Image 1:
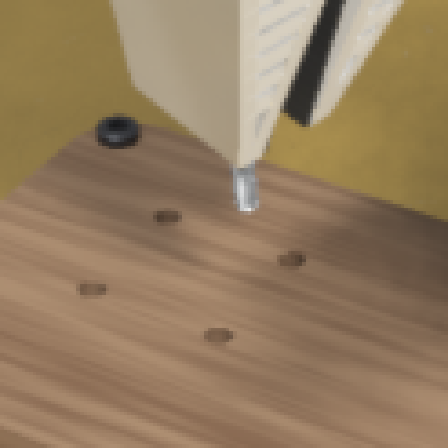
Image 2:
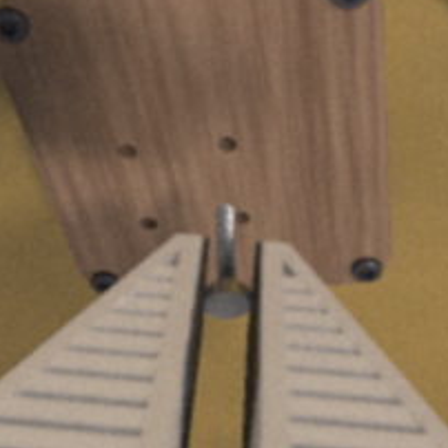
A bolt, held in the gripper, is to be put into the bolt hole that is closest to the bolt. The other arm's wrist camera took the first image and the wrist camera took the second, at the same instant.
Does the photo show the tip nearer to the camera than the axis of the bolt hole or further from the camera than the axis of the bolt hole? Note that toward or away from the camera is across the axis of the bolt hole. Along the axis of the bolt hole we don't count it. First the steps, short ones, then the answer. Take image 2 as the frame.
Image 2: tip at (224, 209), bolt hole at (226, 145)
Image 1: tip at (247, 205), bolt hole at (218, 334)
Let g be the gap along the axis, d the offset away from image 2's camera, and s the offset to the right in image 2
s ≈ 0.9 mm
In image 2 it looks 10.8 mm out along the axis: 0.63 g + 0.77 d = 10.8
In image 1 it looks 3.5 mm across the axis (right is positive): -0.73 d - 0.68 s = 3.5
Solving: g = 24.0 mm, d = -5.6 mm
Answer: Nearer

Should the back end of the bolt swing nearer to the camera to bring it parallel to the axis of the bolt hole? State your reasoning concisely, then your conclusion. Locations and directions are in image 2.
If it were straight, the bolt would be seen about 44° from end-on
It's seen about 47° from end-on
Its back end leans 47 - 44 = 3° further from the camera, so its tip points nearer to the camera
Answer: Yes

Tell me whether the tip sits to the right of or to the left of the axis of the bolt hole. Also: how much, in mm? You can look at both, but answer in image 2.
Right, 0.9 mm

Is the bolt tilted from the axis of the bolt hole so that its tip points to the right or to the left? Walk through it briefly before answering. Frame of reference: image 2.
Tip at (224, 209)
10 mm back along its center line: (225, 255)
If it were straight, that would be at (220, 253)
The difference has a component of 5.7 px to the right
At about 6.32 px/mm, that's 5.7 / 6.32 = 0.9 mm
Its back end leans asin(0.9 / 10) = 5° that way, so its tip points to the left
Answer: Left
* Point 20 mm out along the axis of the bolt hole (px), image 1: (219, 210)
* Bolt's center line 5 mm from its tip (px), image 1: (243, 173)
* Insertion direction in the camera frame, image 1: [-0.01, 0.82, 0.58]
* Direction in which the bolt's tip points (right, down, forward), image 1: [0.09, 0.80, 0.60]
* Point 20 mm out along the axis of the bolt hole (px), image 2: (218, 216)
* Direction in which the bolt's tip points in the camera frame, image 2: [-0.01, -0.70, 0.72]
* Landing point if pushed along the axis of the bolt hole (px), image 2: (233, 122)
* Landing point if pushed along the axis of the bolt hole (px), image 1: (245, 355)

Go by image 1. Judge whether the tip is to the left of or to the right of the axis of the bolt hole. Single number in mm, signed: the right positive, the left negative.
3.5

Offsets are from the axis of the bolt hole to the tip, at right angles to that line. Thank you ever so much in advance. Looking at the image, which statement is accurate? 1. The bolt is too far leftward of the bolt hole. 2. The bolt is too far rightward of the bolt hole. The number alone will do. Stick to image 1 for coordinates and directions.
2
